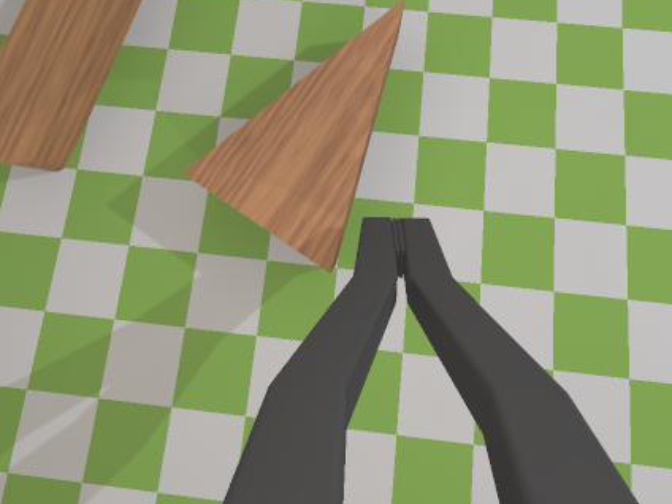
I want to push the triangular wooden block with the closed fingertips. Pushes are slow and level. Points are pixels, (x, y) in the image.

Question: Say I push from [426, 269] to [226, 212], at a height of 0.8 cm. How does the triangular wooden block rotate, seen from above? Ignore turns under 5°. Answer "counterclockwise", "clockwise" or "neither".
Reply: clockwise
